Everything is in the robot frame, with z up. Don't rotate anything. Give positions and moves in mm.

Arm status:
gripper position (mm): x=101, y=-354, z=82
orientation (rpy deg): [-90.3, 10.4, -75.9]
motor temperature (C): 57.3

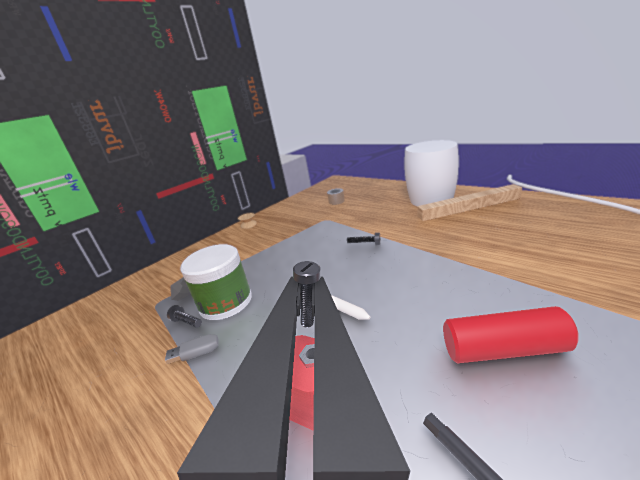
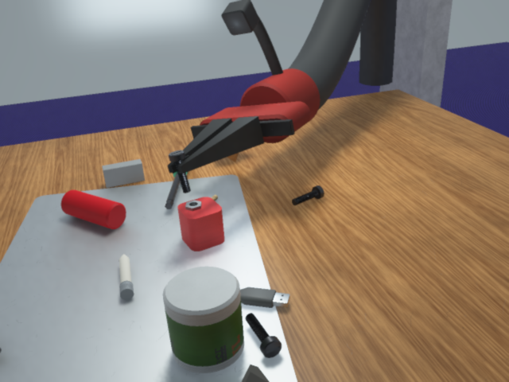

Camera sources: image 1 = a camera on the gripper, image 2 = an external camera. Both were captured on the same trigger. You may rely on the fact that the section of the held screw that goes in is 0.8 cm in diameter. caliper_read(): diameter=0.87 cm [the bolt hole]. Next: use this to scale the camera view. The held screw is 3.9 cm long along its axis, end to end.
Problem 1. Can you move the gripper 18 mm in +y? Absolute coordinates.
x=101, y=-336, z=82
